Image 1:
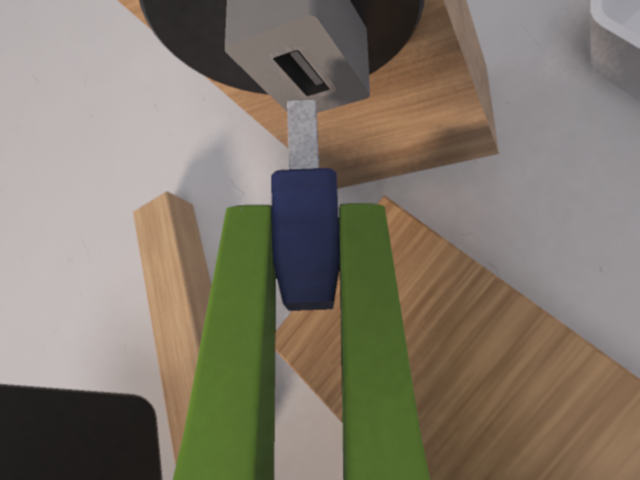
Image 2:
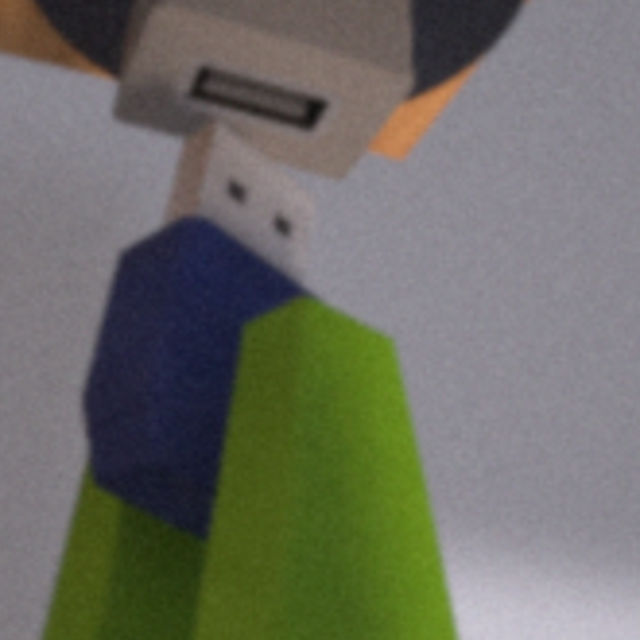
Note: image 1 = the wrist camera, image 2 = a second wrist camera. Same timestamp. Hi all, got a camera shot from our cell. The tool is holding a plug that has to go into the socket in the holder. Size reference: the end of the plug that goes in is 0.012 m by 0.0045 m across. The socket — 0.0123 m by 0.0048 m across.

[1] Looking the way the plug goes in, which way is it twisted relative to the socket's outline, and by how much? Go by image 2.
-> Clockwise, 25°
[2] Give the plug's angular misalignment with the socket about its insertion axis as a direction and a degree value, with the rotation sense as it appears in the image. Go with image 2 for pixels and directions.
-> clockwise 25 deg
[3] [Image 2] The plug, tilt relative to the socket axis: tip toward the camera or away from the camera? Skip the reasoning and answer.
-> Away
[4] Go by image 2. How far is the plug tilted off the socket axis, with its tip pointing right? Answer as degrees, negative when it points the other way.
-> 5
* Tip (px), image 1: (303, 116)
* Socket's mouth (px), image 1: (302, 74)
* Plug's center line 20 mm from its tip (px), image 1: (307, 234)
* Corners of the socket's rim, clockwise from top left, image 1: (271, 57), (297, 48), (330, 89), (306, 96)
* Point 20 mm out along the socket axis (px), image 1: (303, 181)
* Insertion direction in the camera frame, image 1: [-0.02, -0.95, 0.32]
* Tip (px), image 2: (250, 168)
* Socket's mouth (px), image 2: (258, 98)
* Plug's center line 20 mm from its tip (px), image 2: (211, 367)
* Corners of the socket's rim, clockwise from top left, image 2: (200, 63), (331, 101), (311, 132), (184, 97)
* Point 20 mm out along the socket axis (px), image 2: (242, 286)
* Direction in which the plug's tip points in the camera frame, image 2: [0.14, -0.87, 0.48]
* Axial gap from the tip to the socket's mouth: 8.1 mm
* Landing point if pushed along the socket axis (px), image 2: (256, 98)
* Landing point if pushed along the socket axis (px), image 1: (302, 74)
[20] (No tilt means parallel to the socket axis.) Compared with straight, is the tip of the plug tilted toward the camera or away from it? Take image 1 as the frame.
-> The tip is tilted 6° toward the camera.
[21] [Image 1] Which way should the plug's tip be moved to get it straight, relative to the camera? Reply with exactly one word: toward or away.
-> away
